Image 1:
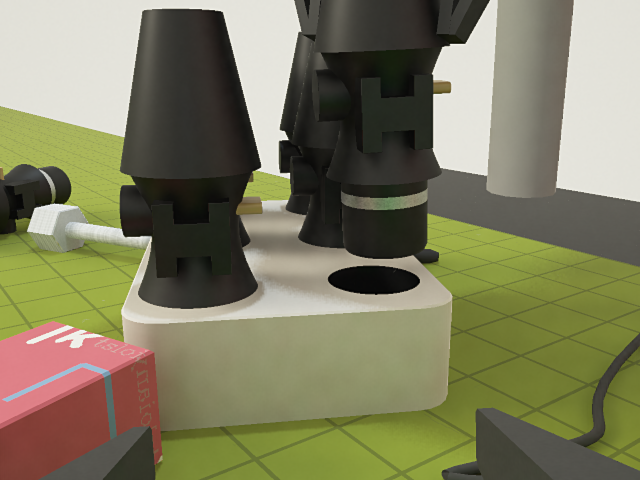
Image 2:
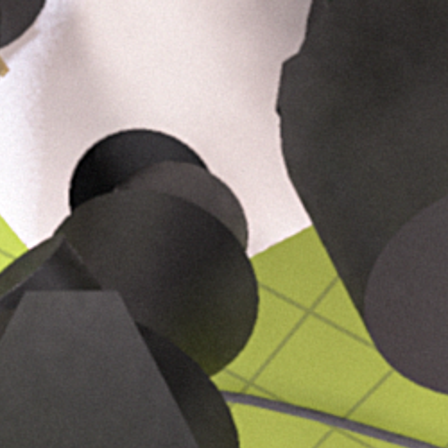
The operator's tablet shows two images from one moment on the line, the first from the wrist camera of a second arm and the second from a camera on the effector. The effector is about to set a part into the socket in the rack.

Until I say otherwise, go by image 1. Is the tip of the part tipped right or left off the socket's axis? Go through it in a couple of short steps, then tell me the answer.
Tip at [385, 246]
50 mm back along its center line: [381, 67]
If it were straight, that would be at [389, 67]
The difference has a component of 8.0 px left
At about 3.75 px/mm, that's 8.0 / 3.75 = 2.1 mm
Its rear end leans asin(2.1 / 50) = 2° that way, so its tip points right
Answer: Right
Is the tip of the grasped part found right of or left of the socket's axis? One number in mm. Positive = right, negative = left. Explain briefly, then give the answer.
Tip at [385, 246], socket at [373, 279]
Gap along the axis ≈ 8.0 mm
Pushed straight in, it lands at [384, 272]
Its miss has a component of 10.7 px right
Scale that way ≈ 3.48 px/mm
Offset = 10.7 / 3.48 = 3.1 mm
Answer: 3.1
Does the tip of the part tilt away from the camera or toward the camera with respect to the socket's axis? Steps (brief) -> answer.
If it were straight, the part would be seen about 75° from end-on
It's seen about 72° from end-on
Its rear end leans 75 - 72 = 3° toward the camera, so its tip points away from the camera
Answer: Away
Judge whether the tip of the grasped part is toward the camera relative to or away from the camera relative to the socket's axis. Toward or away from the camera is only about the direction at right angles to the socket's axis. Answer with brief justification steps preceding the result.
Image 1: tip at [385, 246], socket at [373, 279]
Image 2: tip at [174, 231], socket at [141, 204]
Let g be the gap along the axis, d the offset away from image 1's camera, and s the offset to the right in image 1
s ≈ 3.1 mm
In image 1 it looks 9.5 mm out along the axis: 0.95 g + 0.32 d = 9.5
In image 2 it looks 6.7 mm across the axis (right is positive): 0.75 d + 0.67 s = 6.7
Solving: g = 7.9 mm, d = 6.2 mm
Answer: Away
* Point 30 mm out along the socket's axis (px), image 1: [375, 174]
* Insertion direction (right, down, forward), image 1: [0.00, 0.96, 0.27]
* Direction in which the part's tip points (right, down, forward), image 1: [0.05, 0.95, 0.30]
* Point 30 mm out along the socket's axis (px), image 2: [105, 295]
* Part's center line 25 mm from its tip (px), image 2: [140, 309]
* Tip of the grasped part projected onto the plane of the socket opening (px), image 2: [181, 209]
